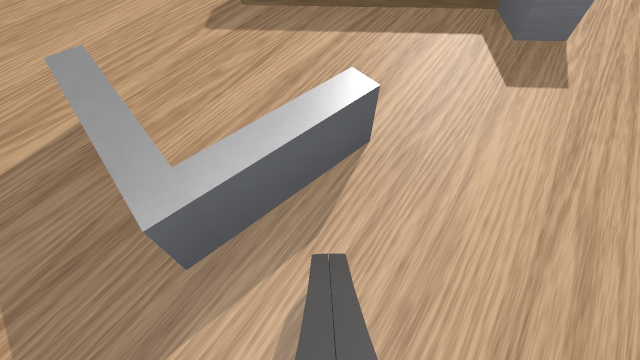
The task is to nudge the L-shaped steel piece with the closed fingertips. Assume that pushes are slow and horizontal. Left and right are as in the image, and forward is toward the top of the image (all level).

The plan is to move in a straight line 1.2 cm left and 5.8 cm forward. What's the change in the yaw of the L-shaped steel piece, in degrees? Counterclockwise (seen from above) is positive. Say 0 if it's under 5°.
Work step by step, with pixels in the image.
The push goes from [328, 261] to [298, 132].
In the image, it goes mostly up.
The center of mass is at [196, 147]. Projected to the push's height, it's at [203, 161].
The push's line passes right of the center of mass.
Pushing up, right of the center of mass, turns it counterclockwise.
Answer: 20
